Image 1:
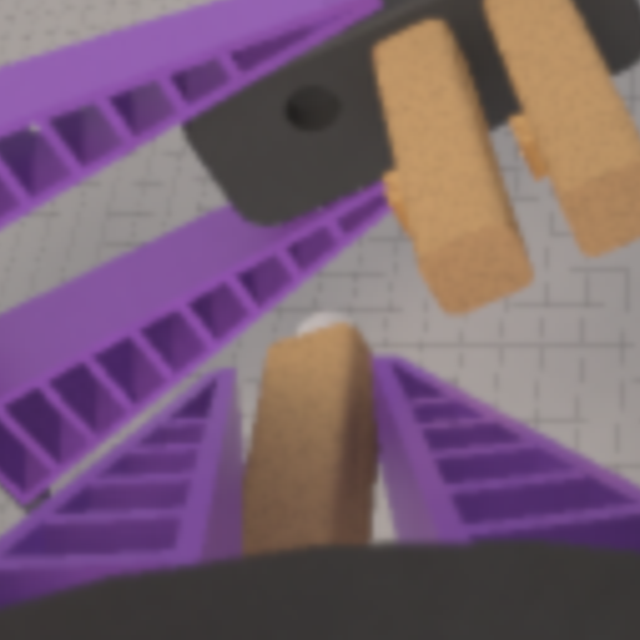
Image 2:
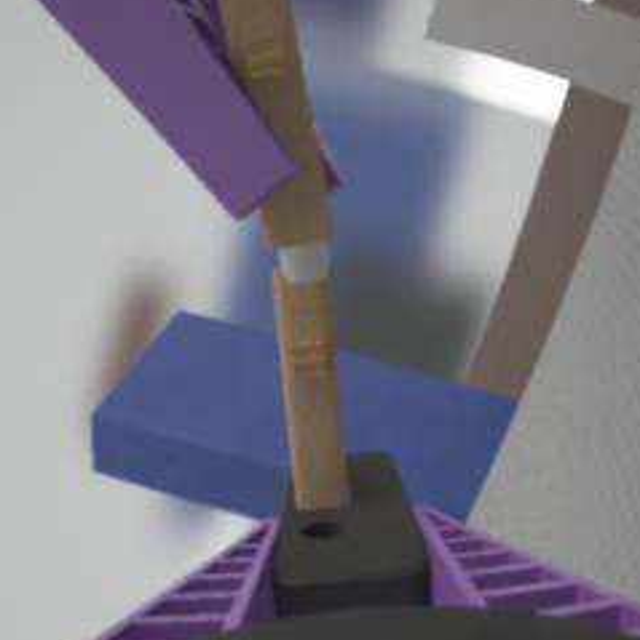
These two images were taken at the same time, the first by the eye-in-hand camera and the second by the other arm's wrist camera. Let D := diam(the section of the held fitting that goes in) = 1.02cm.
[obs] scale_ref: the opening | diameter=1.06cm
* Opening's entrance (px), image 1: x=312, y=109
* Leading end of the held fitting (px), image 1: x=331, y=328
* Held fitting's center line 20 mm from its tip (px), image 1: x=318, y=422
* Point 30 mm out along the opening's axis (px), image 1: x=323, y=203
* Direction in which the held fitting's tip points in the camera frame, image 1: [0.10, -0.55, 0.83]
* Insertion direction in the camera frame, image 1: [-0.06, -0.57, 0.82]
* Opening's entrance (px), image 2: x=323, y=530
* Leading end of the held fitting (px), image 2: x=308, y=279
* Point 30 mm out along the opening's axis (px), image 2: x=311, y=406
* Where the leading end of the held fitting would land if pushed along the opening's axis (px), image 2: x=332, y=532
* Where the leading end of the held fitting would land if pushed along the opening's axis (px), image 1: x=307, y=121
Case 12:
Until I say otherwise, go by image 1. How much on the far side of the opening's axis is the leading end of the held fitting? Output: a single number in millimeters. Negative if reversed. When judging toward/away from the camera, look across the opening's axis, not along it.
2.7
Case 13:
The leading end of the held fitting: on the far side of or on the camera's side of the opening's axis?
Far side
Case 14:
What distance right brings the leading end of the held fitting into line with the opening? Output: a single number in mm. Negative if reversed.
1.1
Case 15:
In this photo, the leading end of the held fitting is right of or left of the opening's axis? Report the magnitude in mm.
Left, 1.1 mm
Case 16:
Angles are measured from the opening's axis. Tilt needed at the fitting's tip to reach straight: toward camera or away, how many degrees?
Toward, 2°
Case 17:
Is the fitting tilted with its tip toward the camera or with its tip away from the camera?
It's tilted 2° with its tip away from the camera.
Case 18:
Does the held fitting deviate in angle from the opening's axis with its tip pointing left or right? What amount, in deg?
Right, 9°
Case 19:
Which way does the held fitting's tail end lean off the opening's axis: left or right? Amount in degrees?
Left, 9°
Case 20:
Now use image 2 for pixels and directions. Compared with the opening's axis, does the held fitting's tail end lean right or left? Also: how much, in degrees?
Left, 5°
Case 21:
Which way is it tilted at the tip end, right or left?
right
